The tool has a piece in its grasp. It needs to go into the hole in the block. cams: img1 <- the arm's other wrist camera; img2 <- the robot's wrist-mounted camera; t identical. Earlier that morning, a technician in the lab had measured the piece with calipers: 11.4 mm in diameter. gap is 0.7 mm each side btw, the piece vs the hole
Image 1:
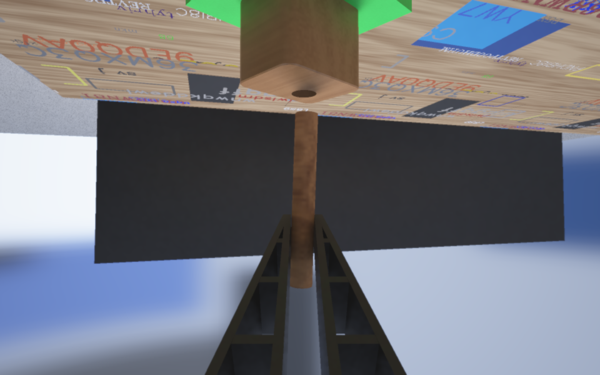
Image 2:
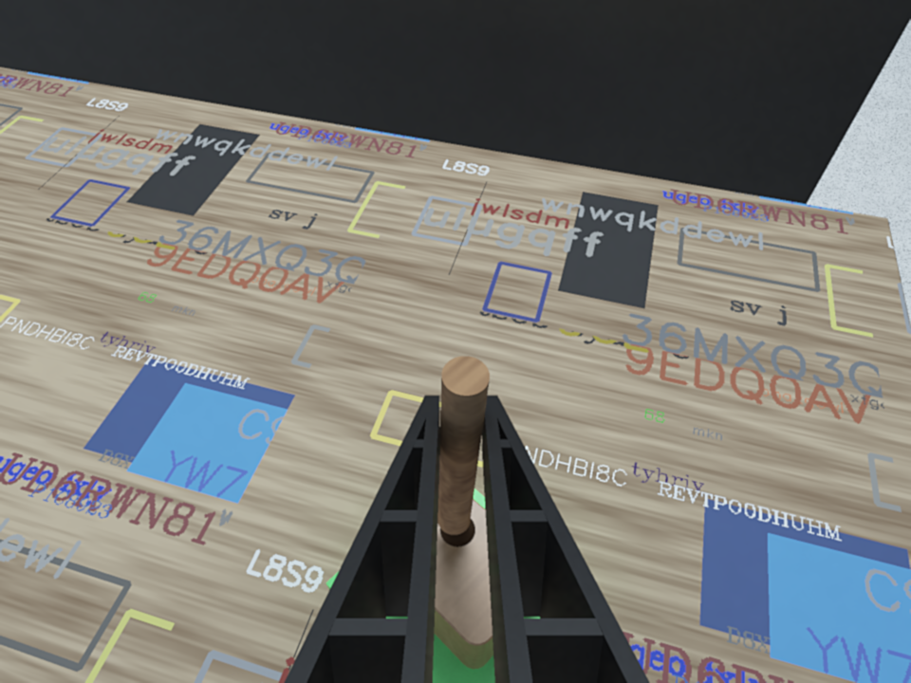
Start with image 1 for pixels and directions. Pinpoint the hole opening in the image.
(303, 93)
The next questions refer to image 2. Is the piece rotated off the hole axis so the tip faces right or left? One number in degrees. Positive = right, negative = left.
-2
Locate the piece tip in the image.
(453, 518)
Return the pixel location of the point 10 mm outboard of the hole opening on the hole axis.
(457, 518)
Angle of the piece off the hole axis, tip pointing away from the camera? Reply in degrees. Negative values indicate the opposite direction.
0
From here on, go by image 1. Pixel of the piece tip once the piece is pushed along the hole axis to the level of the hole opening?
(306, 93)
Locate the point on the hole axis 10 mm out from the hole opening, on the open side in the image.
(303, 113)
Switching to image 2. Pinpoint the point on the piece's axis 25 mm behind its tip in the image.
(456, 487)
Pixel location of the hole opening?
(457, 529)
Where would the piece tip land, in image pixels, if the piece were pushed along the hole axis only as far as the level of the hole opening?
(453, 529)
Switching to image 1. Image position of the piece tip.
(306, 113)
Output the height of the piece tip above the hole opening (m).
0.010
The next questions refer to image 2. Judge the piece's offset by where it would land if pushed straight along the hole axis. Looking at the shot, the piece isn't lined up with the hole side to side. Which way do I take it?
Right
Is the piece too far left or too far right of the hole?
left
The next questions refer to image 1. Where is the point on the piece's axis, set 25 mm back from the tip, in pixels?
(305, 163)
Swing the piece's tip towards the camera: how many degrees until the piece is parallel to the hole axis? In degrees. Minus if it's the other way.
0
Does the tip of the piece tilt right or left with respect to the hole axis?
Right
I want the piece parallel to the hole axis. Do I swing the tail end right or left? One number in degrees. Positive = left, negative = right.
-2
